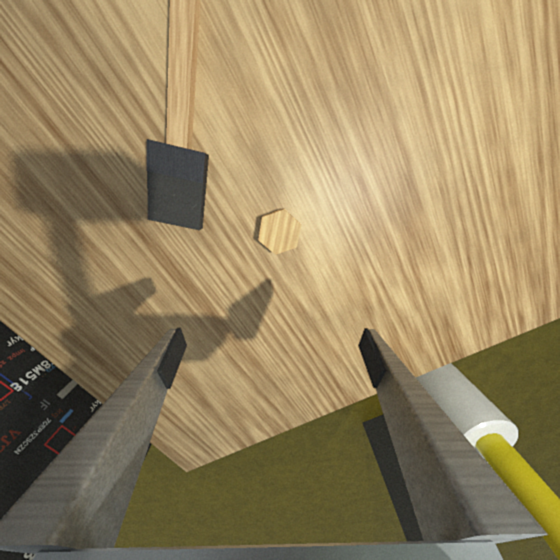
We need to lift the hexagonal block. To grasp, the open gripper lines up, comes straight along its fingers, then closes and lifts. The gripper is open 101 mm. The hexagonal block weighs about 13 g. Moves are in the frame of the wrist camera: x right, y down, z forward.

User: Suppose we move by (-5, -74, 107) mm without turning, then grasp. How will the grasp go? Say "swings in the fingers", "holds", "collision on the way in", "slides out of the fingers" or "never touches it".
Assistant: holds

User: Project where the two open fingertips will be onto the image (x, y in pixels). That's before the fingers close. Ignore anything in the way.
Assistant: (223, 239) and (319, 241)

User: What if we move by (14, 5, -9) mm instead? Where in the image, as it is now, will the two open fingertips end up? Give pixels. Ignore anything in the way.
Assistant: (204, 350) and (393, 350)

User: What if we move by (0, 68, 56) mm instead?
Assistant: (213, 402) and (336, 401)

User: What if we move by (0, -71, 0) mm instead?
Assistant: (184, 211) and (360, 214)

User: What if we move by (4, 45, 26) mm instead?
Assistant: (206, 392) and (352, 391)

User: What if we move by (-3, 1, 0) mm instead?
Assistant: (179, 338) and (355, 339)

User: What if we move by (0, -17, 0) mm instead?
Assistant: (184, 307) and (360, 308)

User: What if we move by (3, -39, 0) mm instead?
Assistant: (190, 267) and (366, 269)

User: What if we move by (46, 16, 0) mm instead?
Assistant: (264, 365) and (439, 364)
